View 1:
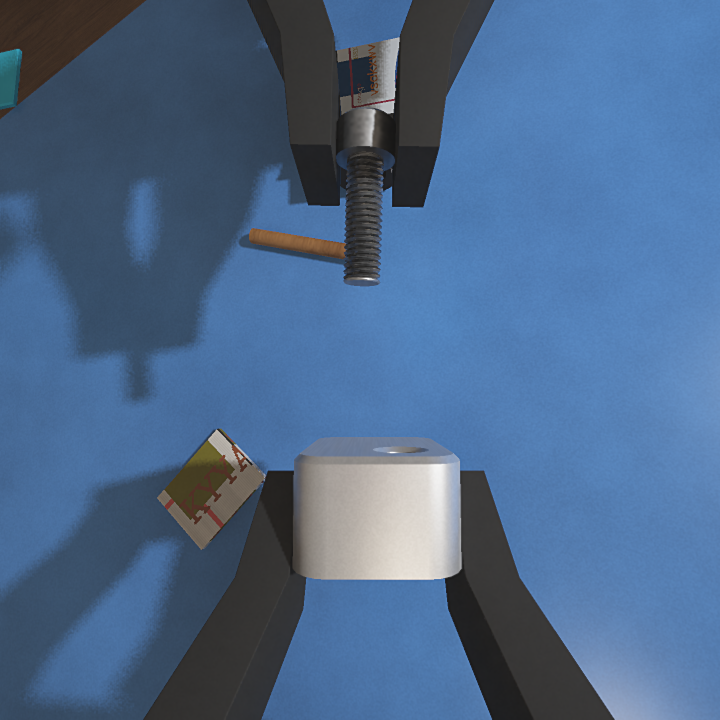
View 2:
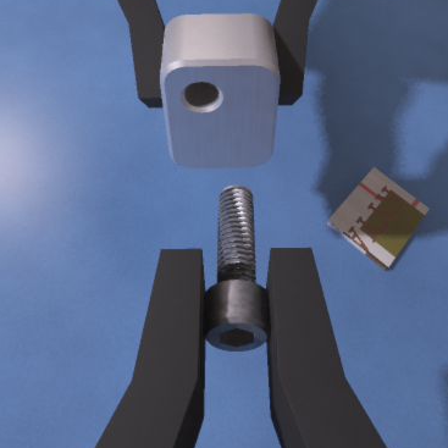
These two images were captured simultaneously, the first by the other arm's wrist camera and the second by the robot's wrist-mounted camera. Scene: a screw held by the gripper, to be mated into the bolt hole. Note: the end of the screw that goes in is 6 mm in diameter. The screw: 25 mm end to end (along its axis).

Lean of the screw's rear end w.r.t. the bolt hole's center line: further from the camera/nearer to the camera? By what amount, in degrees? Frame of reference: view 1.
5° nearer
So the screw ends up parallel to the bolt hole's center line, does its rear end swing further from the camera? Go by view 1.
Yes
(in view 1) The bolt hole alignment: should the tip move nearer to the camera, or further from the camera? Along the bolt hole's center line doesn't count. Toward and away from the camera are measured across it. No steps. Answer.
Further
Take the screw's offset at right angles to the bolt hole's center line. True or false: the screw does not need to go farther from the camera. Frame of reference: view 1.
False
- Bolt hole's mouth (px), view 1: x=400, y=449
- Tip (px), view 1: x=361, y=283
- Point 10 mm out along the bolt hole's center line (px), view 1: x=400, y=386
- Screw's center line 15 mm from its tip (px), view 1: x=364, y=187
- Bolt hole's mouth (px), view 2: x=201, y=97
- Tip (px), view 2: x=236, y=195
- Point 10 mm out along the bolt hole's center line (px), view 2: x=201, y=133
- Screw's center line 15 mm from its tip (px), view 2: x=236, y=272
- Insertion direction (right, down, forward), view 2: [-0.03, -0.73, 0.68]
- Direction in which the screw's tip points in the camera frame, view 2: [0.00, -0.66, 0.75]
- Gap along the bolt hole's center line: 26.1 mm
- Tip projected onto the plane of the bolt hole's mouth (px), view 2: x=231, y=91
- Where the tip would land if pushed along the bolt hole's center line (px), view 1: x=361, y=450
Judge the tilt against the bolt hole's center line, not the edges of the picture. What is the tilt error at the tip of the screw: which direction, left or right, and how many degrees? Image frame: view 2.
Right, 2°
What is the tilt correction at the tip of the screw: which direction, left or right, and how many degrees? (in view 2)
Left, 2°
